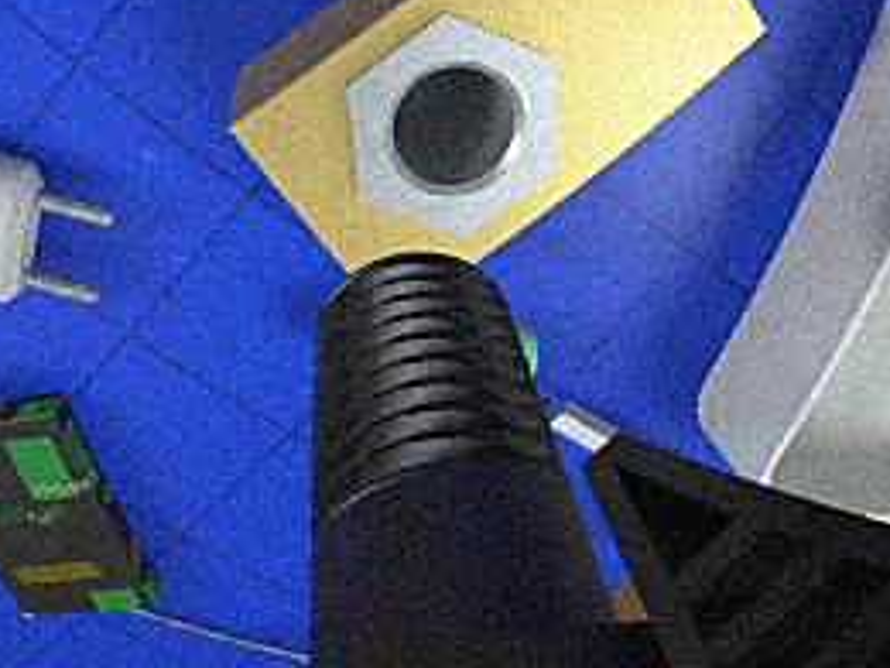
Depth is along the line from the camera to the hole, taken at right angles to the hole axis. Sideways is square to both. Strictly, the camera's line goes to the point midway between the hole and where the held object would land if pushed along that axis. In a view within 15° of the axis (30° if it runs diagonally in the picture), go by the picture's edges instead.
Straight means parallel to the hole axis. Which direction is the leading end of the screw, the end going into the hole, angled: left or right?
right
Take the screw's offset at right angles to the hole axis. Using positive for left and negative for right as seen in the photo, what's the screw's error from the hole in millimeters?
+15.4 mm
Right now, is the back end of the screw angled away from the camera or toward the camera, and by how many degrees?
Away from the camera, 2 degrees
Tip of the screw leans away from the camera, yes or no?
No
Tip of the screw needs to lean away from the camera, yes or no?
Yes
